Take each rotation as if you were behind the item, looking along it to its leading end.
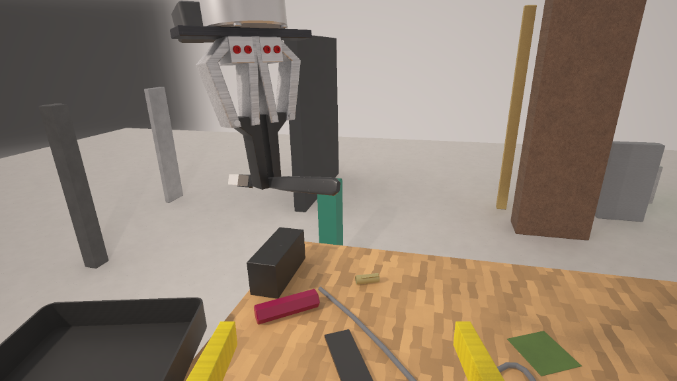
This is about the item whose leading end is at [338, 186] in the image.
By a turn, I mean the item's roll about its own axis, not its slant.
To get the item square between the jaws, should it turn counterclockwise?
no
